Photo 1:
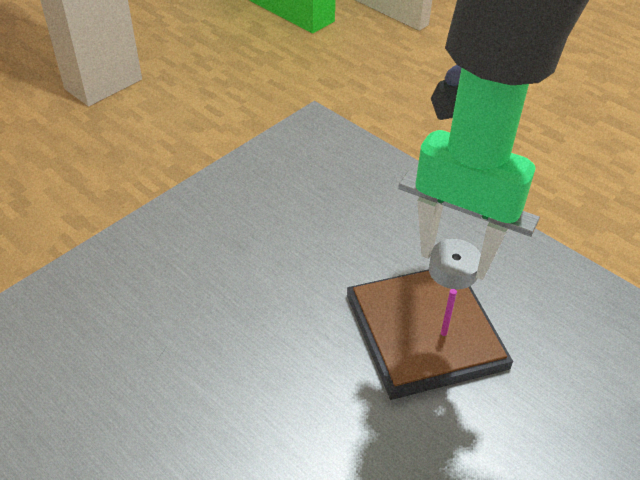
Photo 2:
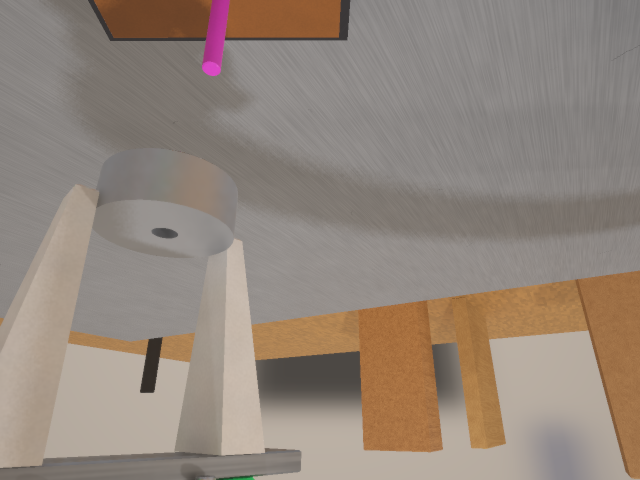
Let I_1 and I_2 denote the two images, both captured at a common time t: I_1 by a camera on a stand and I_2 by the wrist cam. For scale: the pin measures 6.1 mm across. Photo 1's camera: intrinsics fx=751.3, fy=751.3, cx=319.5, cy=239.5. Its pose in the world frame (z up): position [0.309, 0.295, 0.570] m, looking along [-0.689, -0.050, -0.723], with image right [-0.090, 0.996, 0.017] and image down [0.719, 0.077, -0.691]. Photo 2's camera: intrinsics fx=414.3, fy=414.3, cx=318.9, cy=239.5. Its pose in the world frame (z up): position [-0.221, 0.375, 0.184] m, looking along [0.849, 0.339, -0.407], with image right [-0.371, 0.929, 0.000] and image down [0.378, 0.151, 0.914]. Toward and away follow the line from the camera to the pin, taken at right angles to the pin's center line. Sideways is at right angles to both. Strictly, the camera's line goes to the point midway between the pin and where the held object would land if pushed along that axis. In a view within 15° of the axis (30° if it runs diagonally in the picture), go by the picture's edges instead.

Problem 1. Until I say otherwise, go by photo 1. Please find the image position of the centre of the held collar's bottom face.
(453, 270)

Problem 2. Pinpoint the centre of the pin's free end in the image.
(453, 291)

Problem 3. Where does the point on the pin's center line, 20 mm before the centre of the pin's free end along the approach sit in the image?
(456, 275)

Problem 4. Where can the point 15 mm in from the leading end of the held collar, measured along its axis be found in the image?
(456, 257)

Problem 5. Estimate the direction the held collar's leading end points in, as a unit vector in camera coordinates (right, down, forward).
[-0.02, 0.69, 0.72]

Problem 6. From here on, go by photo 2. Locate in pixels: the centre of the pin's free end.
(211, 69)

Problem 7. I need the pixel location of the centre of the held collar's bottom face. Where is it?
(172, 186)

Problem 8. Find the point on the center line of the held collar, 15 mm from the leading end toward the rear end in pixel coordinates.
(165, 230)

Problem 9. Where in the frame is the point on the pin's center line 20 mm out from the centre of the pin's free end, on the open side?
(204, 117)

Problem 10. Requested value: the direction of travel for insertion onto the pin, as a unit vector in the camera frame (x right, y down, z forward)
[0.00, -0.91, 0.41]

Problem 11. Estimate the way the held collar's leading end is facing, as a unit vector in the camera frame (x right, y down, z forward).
[0.00, -0.91, 0.41]

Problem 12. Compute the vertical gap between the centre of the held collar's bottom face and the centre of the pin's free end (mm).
39 mm

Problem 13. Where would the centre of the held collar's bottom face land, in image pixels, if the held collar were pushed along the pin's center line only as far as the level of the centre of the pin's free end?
(188, 89)

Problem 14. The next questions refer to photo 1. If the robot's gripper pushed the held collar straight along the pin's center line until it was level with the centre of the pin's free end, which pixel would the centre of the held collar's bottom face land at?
(446, 301)

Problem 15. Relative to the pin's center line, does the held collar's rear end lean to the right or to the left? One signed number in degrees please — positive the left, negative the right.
0.0

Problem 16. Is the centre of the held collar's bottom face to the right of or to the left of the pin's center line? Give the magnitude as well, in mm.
left, 4 mm

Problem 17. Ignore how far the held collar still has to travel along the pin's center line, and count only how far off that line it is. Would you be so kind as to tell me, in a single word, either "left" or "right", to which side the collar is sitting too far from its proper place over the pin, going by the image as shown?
left

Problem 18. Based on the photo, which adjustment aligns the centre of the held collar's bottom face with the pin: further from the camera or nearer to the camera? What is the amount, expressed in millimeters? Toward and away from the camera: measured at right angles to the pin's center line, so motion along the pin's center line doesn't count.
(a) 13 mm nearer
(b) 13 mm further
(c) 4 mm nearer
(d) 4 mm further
b

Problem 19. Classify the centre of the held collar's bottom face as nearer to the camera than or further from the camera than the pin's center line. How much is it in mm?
nearer, 13 mm
